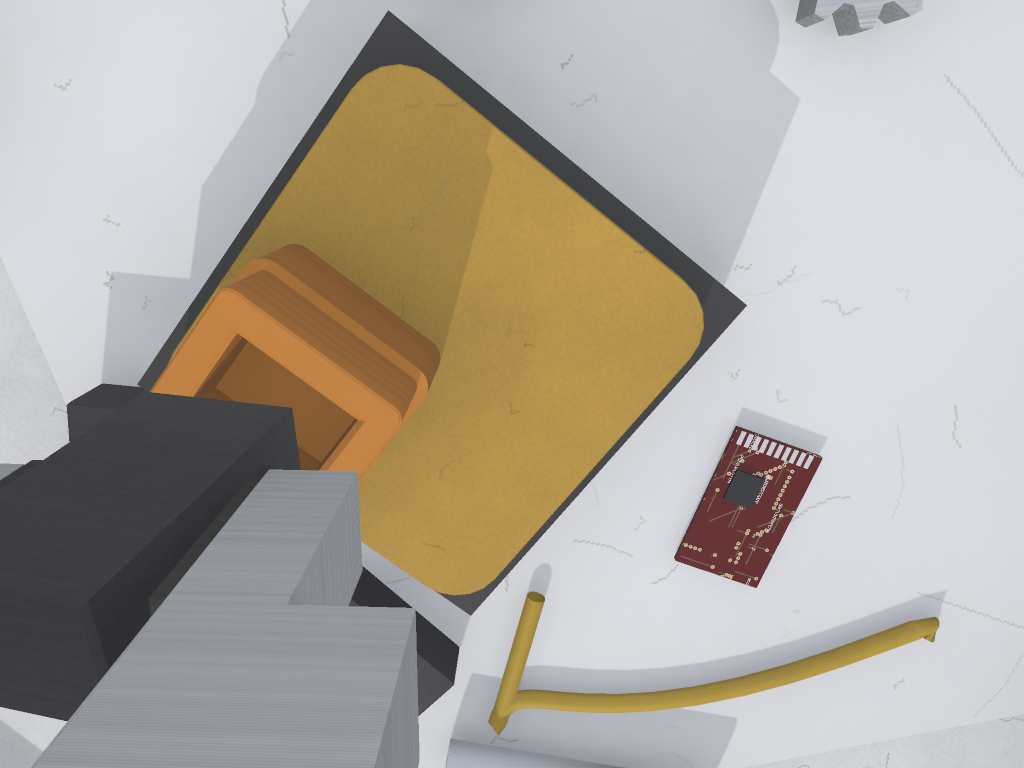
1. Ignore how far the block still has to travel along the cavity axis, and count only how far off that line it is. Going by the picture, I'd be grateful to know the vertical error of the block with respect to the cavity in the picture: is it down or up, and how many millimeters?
Up, 4.4 mm
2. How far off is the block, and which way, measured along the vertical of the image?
4.4 mm toward the top
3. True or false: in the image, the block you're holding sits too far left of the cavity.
False
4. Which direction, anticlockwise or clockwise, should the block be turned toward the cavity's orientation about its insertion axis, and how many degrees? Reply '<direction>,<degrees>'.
clockwise,37.4
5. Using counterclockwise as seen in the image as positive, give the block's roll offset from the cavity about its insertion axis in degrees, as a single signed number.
37.4
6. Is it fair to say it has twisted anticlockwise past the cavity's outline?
Yes
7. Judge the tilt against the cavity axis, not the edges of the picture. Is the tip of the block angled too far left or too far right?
Too far right
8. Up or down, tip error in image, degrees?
Up 8.4°
